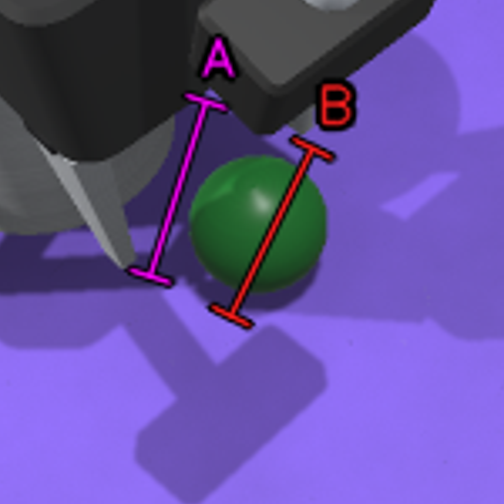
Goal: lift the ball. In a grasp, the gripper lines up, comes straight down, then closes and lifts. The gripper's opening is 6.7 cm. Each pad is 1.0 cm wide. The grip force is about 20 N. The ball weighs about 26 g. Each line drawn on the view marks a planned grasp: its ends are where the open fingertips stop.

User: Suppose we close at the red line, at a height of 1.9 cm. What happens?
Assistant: It's held firmly, and lifts cleanly.
